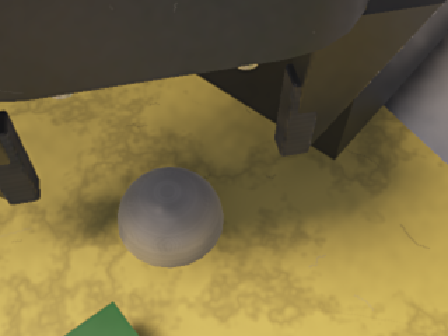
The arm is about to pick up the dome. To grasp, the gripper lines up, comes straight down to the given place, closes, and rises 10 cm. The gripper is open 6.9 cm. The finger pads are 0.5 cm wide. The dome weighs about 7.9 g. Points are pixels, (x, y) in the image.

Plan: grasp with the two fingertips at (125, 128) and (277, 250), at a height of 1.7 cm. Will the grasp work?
No.
